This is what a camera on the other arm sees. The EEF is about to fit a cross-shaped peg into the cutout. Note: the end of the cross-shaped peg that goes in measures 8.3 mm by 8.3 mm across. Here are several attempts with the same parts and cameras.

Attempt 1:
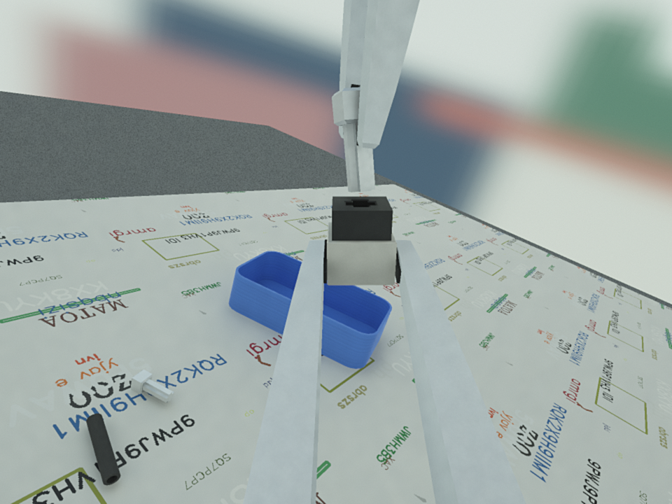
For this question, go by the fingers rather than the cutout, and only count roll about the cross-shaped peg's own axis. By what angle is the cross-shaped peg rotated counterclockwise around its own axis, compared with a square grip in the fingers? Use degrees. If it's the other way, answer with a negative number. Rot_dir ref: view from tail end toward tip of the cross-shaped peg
0.5
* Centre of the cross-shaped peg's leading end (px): (361, 190)

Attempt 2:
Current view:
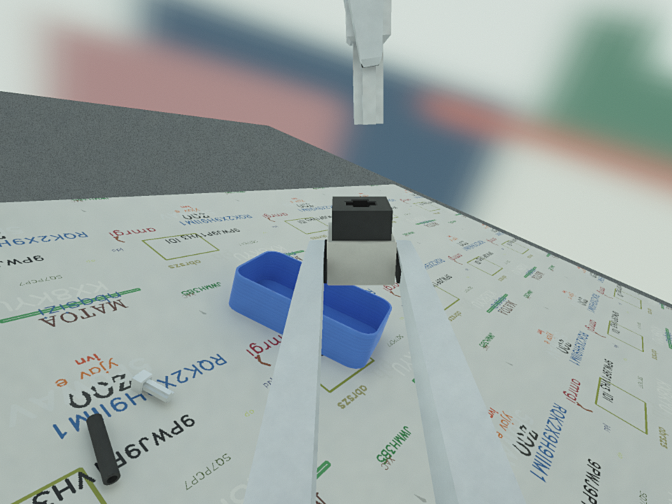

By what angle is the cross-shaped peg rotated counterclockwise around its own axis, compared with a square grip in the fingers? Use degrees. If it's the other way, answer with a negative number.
0.0
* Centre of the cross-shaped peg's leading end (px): (368, 123)

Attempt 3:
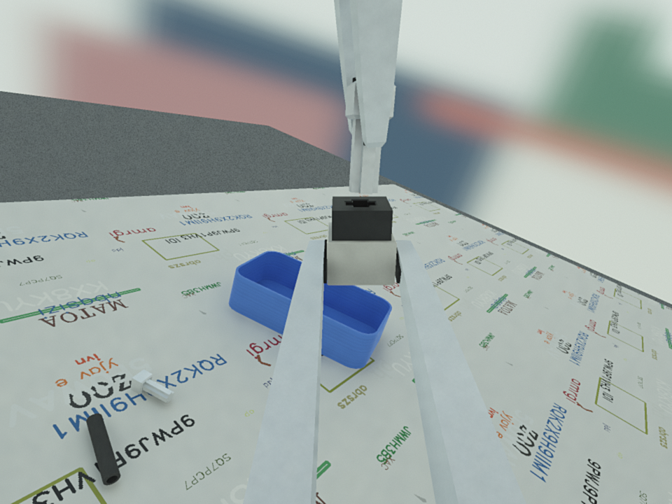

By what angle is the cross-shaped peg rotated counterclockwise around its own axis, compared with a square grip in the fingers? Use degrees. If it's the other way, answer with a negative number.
-0.5
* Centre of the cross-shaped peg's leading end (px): (363, 192)

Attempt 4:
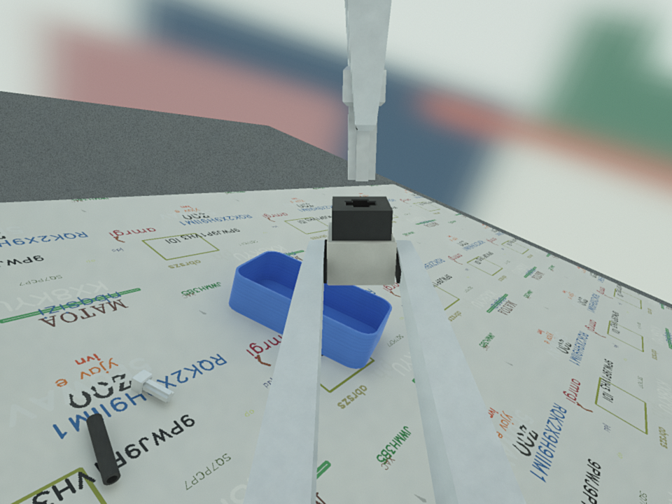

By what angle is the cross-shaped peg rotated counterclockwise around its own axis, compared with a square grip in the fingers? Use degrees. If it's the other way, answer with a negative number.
0.0
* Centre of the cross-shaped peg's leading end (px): (361, 178)

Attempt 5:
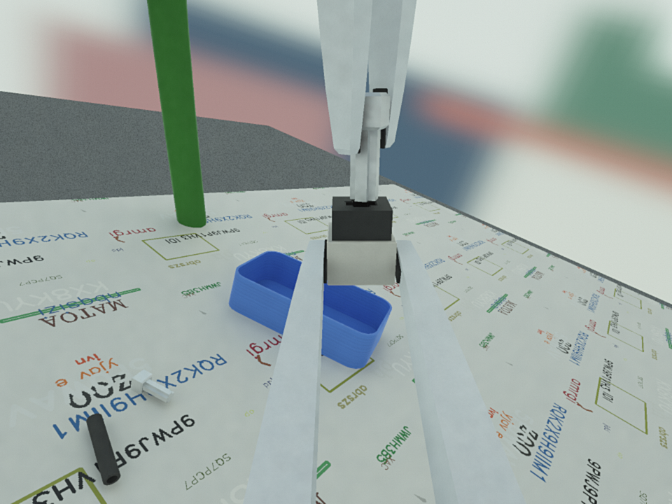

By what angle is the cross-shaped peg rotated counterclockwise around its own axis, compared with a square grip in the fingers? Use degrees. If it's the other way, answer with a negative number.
17.6
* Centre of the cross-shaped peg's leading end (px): (364, 198)

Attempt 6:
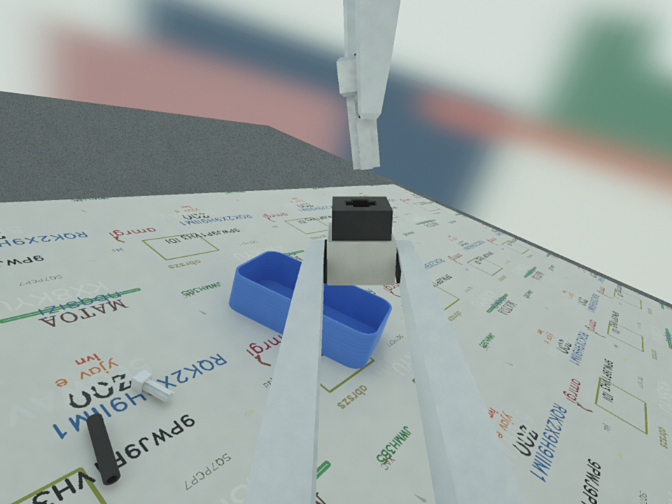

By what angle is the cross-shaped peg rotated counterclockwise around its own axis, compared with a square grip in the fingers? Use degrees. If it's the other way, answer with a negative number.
-8.1
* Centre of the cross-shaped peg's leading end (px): (366, 167)

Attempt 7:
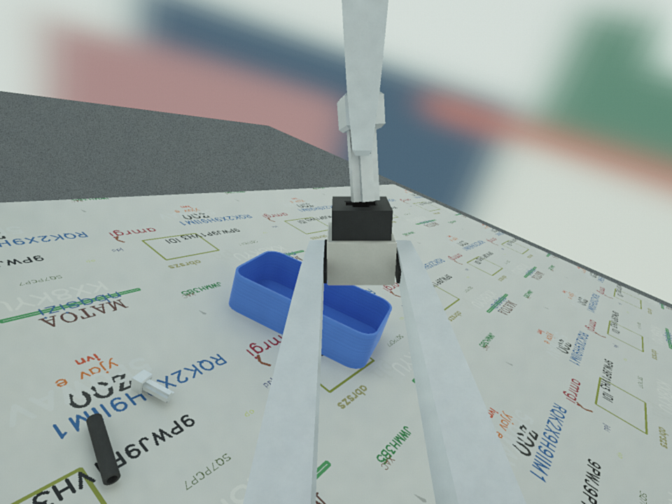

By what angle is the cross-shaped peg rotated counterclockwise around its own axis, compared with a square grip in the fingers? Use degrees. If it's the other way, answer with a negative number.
17.0
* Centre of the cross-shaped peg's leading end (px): (365, 200)

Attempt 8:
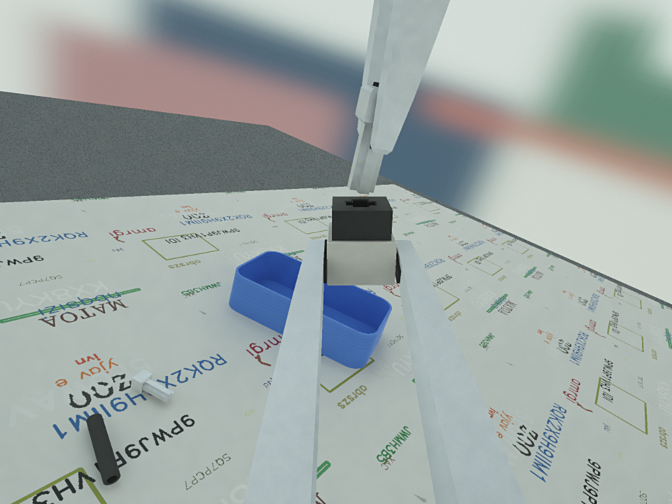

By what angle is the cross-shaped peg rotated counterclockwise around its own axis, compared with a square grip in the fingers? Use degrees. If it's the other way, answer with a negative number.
1.3
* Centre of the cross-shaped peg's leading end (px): (360, 189)
